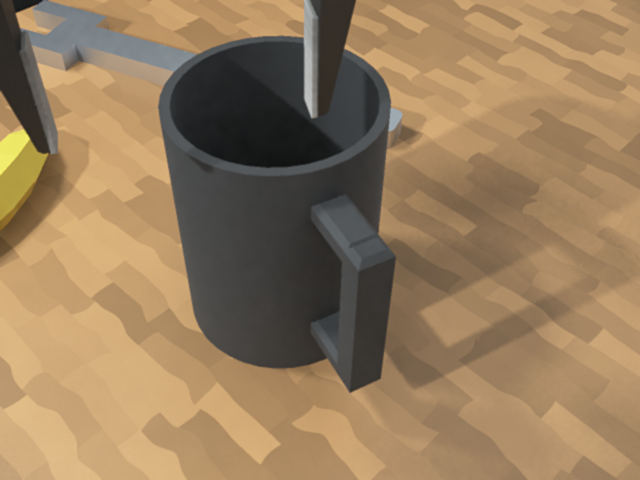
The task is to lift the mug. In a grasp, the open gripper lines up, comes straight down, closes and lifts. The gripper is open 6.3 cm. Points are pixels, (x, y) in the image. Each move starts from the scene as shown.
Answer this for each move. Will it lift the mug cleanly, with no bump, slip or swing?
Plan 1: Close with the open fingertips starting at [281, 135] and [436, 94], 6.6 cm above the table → Yes.
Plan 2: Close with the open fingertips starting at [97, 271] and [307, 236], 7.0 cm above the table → No.
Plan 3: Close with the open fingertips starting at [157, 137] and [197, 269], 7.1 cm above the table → No.
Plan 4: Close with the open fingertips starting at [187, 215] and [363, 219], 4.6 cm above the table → No.
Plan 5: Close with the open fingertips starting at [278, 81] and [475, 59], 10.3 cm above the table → No.
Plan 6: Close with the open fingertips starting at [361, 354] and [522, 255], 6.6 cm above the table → No.
